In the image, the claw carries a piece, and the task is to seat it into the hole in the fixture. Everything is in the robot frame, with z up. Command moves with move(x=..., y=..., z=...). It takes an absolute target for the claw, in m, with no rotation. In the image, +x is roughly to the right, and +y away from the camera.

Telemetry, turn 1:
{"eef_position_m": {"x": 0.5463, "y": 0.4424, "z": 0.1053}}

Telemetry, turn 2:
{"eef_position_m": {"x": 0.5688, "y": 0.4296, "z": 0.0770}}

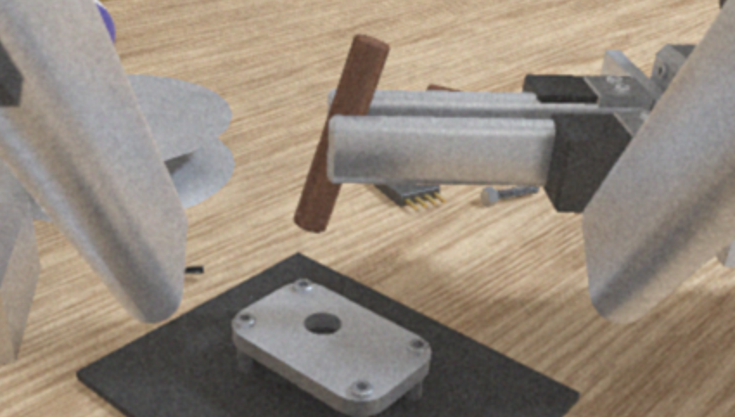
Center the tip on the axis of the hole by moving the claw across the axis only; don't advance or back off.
move(x=0.5752, y=0.4155, z=0.0770)

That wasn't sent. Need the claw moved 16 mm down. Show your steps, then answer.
Now at {"x": 0.5688, "y": 0.4296, "z": 0.0770}
Move by {"x": 0.0000, "y": 0.0000, "z": -0.0160}
x: 0.5688 + 0.0000 = 0.5688
y: 0.4296 + 0.0000 = 0.4296
z: 0.0770 - 0.0160 = 0.0610
Final answer: move(x=0.5688, y=0.4296, z=0.0610)
